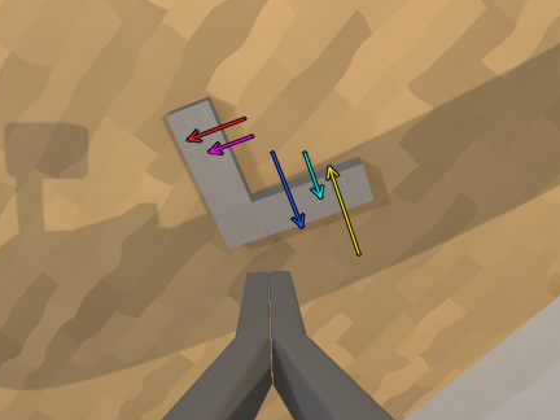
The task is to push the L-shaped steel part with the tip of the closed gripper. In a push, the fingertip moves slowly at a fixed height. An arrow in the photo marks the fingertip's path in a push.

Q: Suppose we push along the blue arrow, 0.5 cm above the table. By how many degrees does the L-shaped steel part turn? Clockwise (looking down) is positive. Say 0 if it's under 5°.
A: 21
